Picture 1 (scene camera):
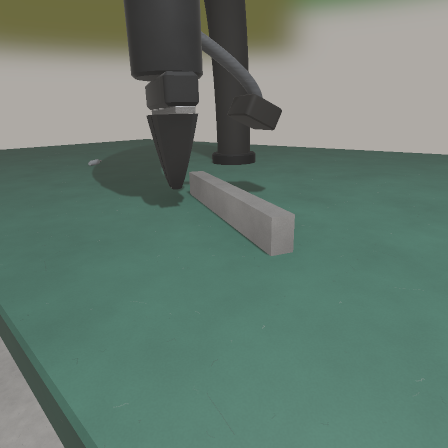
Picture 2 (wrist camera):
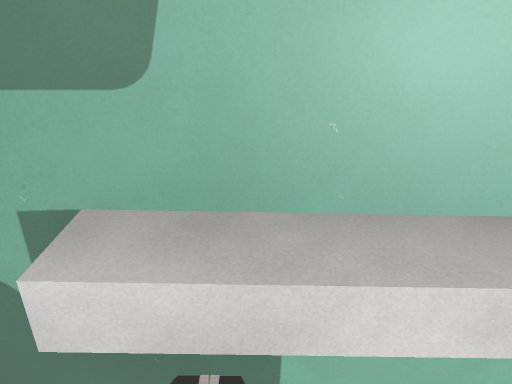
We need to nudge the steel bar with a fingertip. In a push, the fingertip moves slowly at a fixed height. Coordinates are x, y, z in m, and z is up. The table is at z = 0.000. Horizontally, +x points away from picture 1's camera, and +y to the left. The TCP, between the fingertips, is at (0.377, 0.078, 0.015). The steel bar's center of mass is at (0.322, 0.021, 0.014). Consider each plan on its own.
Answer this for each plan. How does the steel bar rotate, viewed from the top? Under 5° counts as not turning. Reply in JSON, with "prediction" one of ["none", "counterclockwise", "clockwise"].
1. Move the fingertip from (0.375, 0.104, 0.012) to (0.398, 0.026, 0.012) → {"prediction": "clockwise"}
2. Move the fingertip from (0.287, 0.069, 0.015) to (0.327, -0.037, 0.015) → {"prediction": "counterclockwise"}
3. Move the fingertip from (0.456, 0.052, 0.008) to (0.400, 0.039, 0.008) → {"prediction": "none"}
